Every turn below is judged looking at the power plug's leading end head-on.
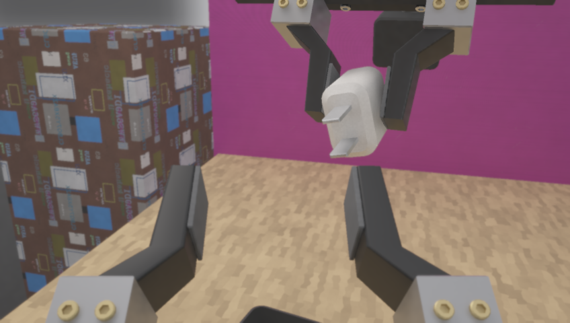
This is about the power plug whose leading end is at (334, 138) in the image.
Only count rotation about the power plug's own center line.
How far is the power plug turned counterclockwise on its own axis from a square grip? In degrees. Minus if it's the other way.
13.3
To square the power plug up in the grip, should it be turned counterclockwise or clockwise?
Clockwise
